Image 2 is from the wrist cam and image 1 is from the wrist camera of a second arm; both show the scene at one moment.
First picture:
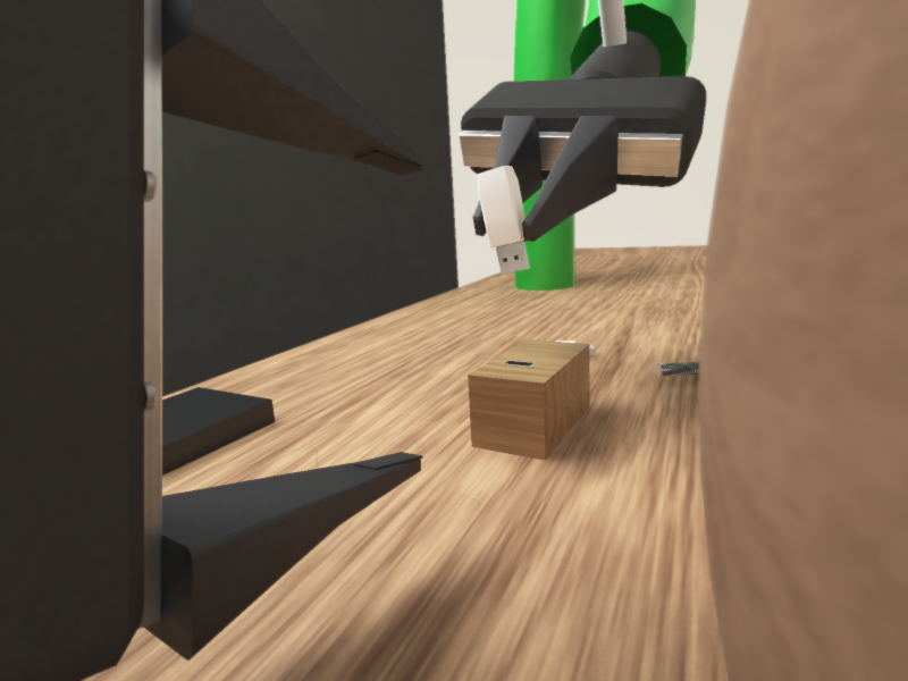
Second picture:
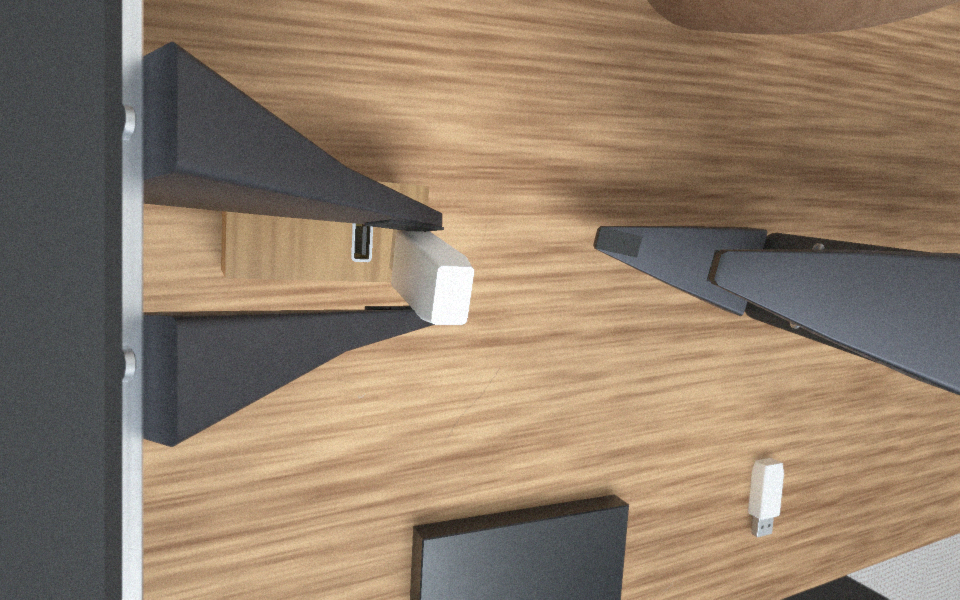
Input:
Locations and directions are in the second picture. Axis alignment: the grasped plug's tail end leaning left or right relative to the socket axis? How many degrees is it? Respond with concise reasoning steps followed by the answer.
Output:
Tip at (398, 247)
30 mm back along its center line: (433, 278)
If it were straight, that would be at (436, 254)
The difference has a component of 2.9 px left
At about 3.97 px/mm, that's 2.9 / 3.97 = 0.7 mm
Its tail end leans asin(0.7 / 30) = 1° that way, so its tip points right
So: left, 1 degree

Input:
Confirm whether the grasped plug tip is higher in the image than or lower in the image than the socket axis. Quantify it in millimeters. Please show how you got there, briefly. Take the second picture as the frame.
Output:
Tip at (398, 247), socket at (362, 240)
Gap along the axis ≈ 41.8 mm
Pushed straight in, it lands at (362, 241)
Its miss has a component of 0.8 px down in the image
Scale that way ≈ 2.95 px/mm
Offset = 0.8 / 2.95 = 0.3 mm
So: lower, 0.3 mm

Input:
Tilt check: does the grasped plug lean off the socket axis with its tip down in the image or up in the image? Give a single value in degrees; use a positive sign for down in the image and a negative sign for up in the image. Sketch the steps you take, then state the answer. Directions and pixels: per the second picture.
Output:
Tip at (398, 247)
30 mm back along its center line: (433, 278)
If it were straight, that would be at (436, 254)
The difference has a component of 23.9 px down in the image
At about 4.21 px/mm, that's 23.9 / 4.21 = 5.7 mm
Its tail end leans asin(5.7 / 30) = 11° that way, so its tip points up in the image
So: -11
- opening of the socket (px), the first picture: (518, 363)
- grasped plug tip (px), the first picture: (515, 271)
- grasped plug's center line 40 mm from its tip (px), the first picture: (496, 178)
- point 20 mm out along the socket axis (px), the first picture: (517, 320)
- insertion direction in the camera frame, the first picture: [0.06, 0.97, 0.24]
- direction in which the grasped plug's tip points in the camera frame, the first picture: [0.22, 0.97, 0.13]
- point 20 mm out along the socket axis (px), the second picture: (378, 243)
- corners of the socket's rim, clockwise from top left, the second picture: (355, 221), (370, 222), (369, 259), (353, 259)
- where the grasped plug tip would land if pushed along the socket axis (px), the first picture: (518, 363)
